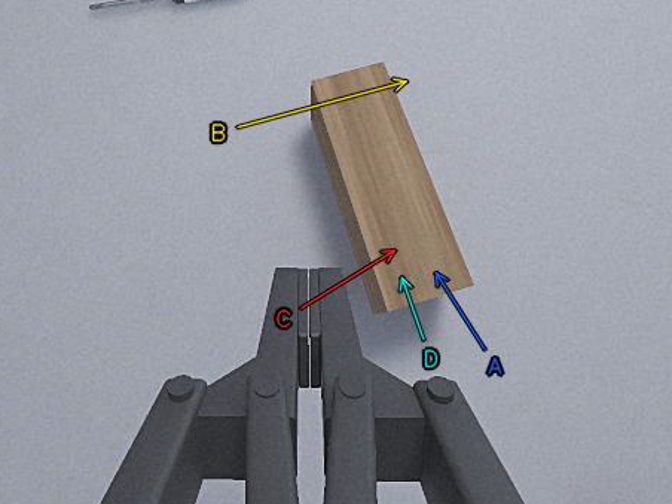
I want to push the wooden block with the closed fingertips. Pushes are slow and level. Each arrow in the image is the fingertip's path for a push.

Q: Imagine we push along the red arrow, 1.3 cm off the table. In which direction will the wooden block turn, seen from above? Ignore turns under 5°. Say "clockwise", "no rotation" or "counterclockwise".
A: counterclockwise
